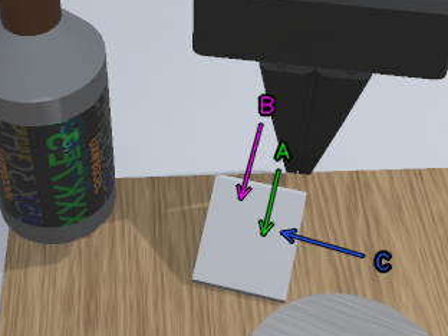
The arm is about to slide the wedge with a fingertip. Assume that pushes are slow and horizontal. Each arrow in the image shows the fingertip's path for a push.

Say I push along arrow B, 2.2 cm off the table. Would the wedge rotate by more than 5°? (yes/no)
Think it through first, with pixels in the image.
The push goes from (260, 124) to (240, 198).
In the image, it goes mostly down.
The center of mass is at (252, 231). Projected to the push's height, it's at (253, 216).
The push's line passes left of the center of mass.
Pushing down, left of the center of mass, turns it counterclockwise.
Answer: yes
